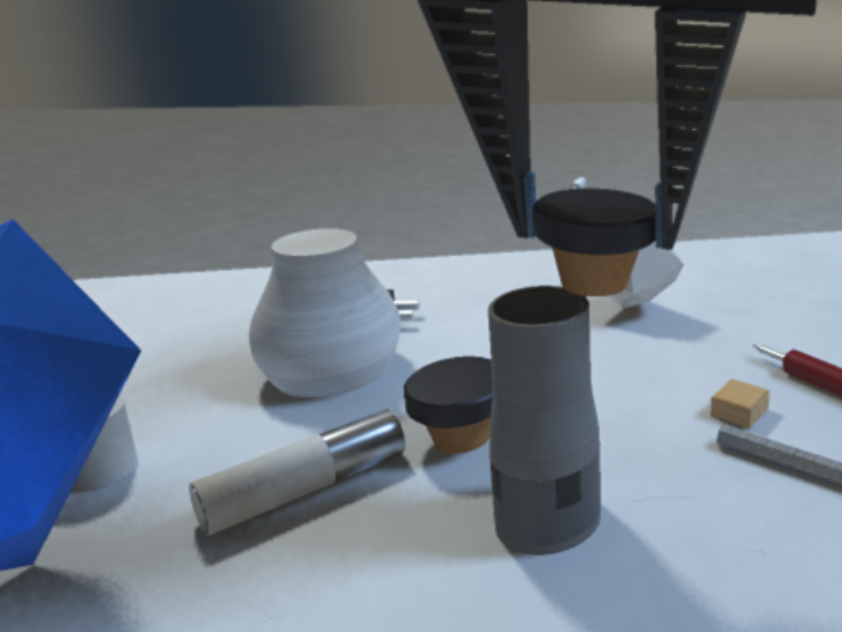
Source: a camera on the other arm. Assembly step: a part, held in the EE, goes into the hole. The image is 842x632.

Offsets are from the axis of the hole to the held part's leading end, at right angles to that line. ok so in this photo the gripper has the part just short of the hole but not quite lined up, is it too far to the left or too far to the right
too far to the right
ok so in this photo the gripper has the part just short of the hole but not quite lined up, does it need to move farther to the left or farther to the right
farther to the left
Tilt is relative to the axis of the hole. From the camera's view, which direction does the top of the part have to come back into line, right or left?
Left
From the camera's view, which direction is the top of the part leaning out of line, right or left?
Right
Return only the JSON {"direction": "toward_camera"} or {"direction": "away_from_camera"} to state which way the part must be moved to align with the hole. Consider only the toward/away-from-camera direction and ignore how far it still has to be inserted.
{"direction": "toward_camera"}
